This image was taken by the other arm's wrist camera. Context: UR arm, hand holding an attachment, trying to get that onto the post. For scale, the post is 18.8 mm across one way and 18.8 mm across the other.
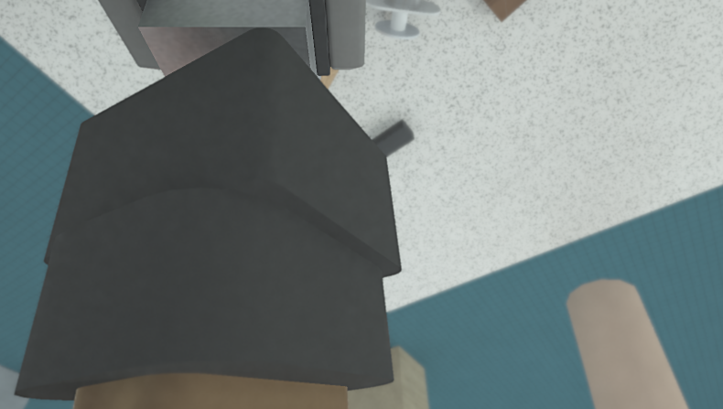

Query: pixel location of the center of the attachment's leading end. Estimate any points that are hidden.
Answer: (248, 144)

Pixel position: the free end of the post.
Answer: (241, 86)

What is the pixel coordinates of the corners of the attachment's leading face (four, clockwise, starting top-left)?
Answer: (72, 125), (268, 17), (391, 160), (238, 214)

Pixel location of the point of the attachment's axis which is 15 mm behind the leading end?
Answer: (243, 261)

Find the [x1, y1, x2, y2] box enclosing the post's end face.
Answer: [137, 26, 318, 130]

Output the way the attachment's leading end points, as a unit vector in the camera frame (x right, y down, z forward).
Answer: [-0.08, -0.88, 0.46]

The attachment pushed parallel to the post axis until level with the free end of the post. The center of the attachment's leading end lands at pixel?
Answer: (257, 86)

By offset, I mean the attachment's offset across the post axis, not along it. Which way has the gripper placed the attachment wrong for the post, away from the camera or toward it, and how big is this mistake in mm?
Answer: Toward the camera, 0.7 mm.

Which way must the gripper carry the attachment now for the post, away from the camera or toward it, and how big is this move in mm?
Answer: Away from the camera, 0.7 mm.

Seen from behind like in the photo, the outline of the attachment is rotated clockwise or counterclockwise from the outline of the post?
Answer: counterclockwise

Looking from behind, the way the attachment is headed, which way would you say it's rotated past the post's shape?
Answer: Counterclockwise.

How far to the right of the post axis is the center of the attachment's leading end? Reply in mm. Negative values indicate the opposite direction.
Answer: 2.0

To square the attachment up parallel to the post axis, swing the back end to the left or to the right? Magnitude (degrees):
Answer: 4 degrees left

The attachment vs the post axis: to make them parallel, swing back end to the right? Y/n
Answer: No

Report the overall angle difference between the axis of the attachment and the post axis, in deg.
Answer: 5
